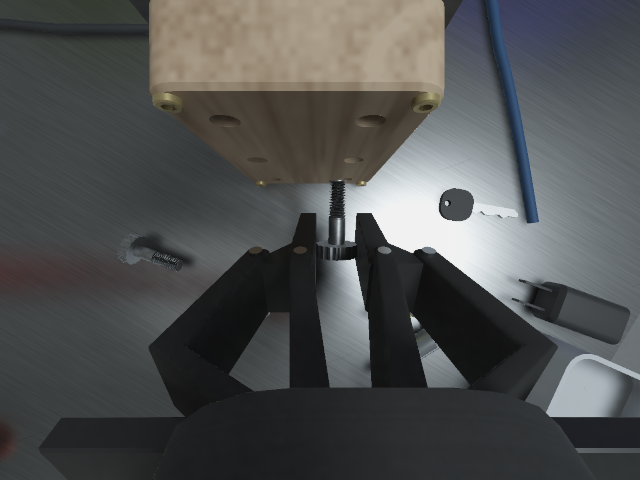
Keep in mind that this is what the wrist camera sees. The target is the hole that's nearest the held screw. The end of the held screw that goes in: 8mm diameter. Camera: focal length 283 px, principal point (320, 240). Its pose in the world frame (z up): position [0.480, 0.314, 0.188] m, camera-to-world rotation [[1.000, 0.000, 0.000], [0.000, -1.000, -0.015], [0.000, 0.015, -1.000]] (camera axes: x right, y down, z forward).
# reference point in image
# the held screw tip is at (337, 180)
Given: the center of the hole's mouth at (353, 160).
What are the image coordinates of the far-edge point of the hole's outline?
(353, 162)
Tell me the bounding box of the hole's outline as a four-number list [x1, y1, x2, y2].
[343, 157, 363, 162]
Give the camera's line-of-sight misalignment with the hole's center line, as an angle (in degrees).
75
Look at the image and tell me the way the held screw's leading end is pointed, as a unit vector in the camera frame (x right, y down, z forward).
[0.01, -0.98, -0.18]
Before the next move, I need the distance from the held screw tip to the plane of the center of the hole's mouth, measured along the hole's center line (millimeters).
9
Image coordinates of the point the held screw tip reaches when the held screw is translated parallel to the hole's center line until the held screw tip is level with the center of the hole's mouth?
(338, 159)
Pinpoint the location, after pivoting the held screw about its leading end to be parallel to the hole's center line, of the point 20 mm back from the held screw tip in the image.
(337, 225)
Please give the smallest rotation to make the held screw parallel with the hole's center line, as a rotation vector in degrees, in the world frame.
[-10, 0, 1]
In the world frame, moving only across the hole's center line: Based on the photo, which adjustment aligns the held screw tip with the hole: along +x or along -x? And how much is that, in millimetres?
7 mm +x
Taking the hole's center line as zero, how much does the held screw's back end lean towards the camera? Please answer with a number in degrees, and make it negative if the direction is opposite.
-9
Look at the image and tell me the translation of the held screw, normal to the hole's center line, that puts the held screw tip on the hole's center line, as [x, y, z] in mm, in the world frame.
[7.0, 0.0, -1.8]
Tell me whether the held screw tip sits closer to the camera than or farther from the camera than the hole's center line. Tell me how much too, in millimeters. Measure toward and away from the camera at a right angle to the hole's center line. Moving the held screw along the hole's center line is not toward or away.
2 mm closer
